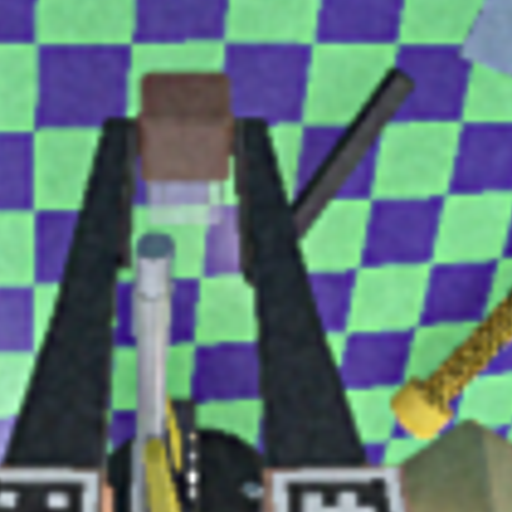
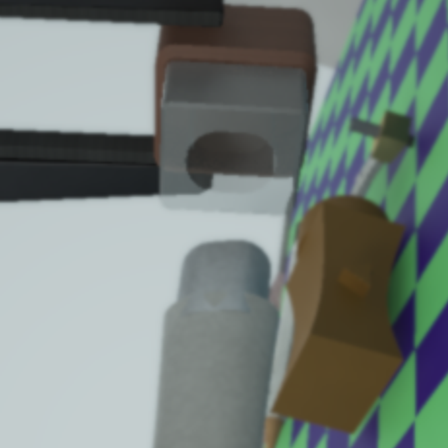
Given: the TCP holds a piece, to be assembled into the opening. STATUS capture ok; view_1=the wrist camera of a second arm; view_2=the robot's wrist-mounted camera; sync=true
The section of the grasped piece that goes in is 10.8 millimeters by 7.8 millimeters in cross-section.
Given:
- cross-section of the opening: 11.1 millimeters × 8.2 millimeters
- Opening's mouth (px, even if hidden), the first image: [185, 199]
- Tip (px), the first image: [154, 245]
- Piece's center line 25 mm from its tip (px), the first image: [152, 339]
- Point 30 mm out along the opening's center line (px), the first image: [185, 313]
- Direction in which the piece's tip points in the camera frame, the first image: [0.04, -0.87, -0.49]
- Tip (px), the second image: [226, 265]
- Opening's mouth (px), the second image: [230, 163]
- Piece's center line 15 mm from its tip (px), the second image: [216, 355]
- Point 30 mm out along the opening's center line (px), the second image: [225, 329]
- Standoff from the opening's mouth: 11.6 mm
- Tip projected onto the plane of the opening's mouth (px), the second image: [228, 208]
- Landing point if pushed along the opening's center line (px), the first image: [153, 199]
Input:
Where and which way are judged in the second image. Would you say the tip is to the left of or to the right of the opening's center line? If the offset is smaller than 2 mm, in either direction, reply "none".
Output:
none
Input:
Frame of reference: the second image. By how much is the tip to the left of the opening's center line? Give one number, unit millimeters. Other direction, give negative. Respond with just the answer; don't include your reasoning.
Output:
+0.1
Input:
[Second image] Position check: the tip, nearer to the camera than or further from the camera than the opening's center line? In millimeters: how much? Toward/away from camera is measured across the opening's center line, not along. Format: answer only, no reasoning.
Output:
6.3 mm further
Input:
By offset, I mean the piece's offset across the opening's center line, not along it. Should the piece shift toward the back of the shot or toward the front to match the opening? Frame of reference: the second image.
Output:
Toward the front
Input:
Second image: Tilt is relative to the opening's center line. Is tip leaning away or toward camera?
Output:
toward
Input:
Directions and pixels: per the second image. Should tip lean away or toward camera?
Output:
away
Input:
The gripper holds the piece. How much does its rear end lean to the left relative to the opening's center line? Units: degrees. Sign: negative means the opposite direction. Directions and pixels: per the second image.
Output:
+3
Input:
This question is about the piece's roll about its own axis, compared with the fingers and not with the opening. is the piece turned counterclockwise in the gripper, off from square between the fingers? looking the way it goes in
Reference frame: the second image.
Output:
yes
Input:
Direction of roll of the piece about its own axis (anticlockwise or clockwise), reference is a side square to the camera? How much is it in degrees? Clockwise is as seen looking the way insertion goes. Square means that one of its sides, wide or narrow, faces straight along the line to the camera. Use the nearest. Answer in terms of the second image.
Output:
13 degrees anticlockwise
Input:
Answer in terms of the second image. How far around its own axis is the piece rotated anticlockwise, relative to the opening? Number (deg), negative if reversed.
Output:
+12
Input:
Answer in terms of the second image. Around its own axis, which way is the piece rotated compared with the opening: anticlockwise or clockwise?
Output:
Anticlockwise
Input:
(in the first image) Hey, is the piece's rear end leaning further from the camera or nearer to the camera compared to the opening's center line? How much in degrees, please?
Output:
3 degrees nearer
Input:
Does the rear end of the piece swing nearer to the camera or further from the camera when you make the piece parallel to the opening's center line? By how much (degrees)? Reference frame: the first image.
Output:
3 degrees further
